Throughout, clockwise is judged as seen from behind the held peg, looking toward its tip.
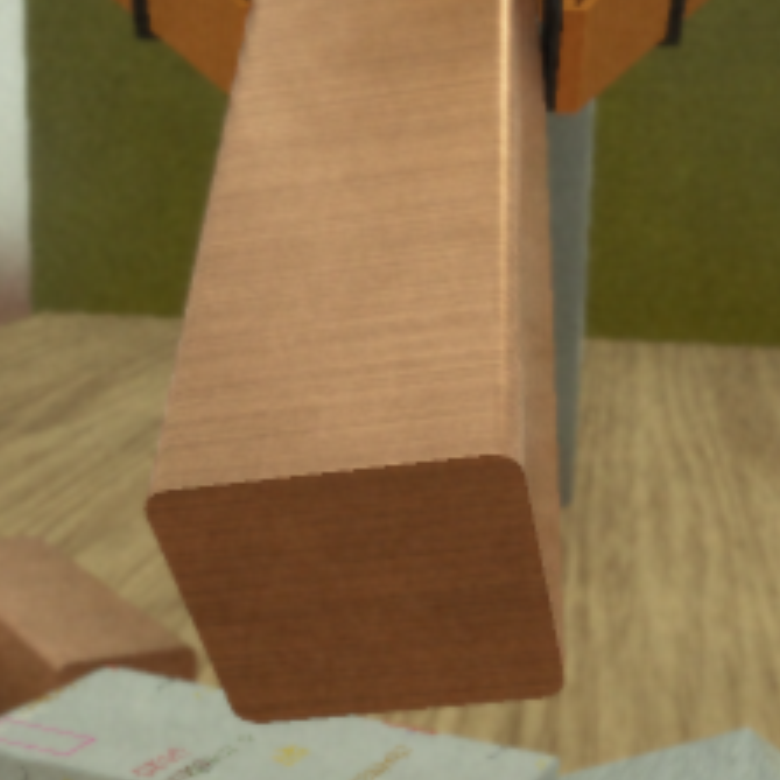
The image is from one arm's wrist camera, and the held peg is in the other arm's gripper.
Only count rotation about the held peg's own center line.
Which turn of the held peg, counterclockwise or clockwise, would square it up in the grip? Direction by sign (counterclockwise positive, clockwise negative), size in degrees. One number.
12
